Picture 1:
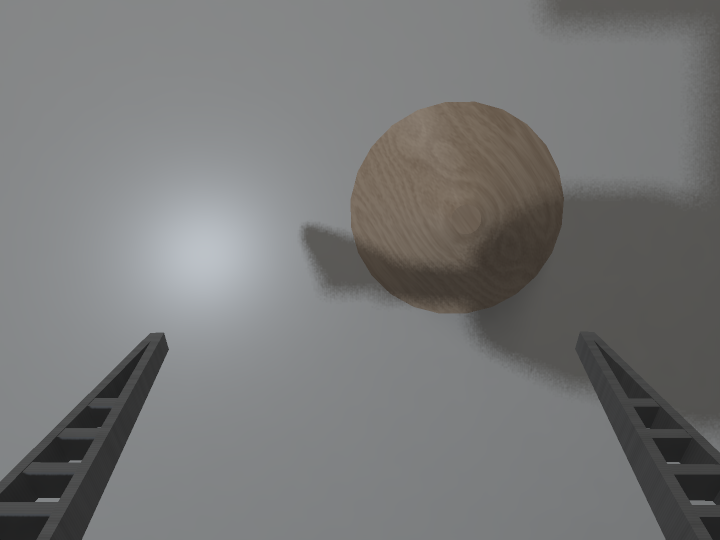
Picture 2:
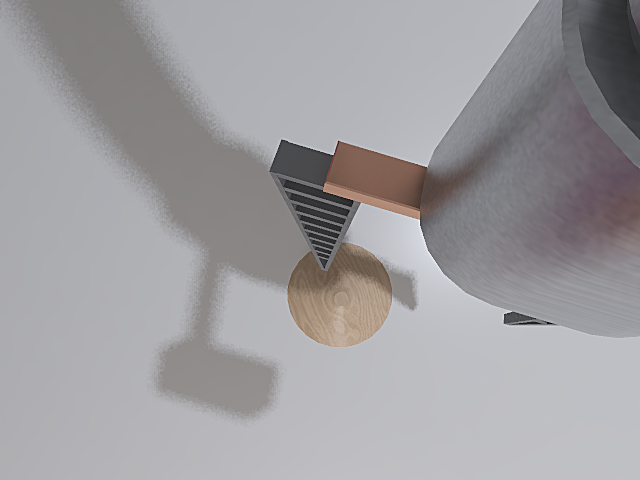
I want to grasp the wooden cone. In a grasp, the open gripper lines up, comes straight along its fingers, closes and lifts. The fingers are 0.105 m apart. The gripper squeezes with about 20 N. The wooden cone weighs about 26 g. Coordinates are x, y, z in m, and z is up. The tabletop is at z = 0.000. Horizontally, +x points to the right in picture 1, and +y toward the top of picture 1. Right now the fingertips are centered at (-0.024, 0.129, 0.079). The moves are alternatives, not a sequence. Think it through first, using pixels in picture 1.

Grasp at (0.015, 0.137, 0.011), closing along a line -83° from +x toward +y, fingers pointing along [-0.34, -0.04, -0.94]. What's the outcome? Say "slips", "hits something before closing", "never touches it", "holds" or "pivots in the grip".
Open fingertips: (458, 114) and (481, 383)
Their height above the table: 0.011 m
Way in: clear.
The fingers overlap it by 0.011 m from their tips.
They meet a corner or a slope.
That's too steep for friction to hold.
Answer: slips

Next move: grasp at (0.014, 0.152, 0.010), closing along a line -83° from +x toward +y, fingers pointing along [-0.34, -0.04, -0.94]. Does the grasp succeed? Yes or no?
Open fingertips: (456, 71) and (480, 348)
Their height above the table: 0.010 m
Way in: clear.
The fingers overlap it by 0.011 m from their tips.
They meet a corner or a slope.
That's too steep for friction to hold.
Answer: No

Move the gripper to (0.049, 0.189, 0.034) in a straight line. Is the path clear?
Path of the gripper's tip: (370, 340) to (604, 109)
Height above the table: 0.079 m to 0.034 m
Nothing is in the way.
Answer: Yes
